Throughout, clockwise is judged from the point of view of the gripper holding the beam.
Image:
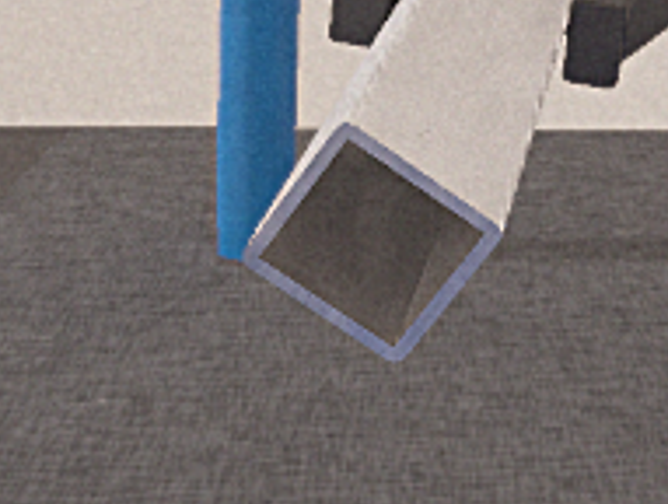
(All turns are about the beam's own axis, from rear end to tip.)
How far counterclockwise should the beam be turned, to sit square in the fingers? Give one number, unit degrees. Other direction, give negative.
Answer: -28
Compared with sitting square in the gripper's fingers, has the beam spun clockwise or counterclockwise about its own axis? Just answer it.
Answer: Counterclockwise
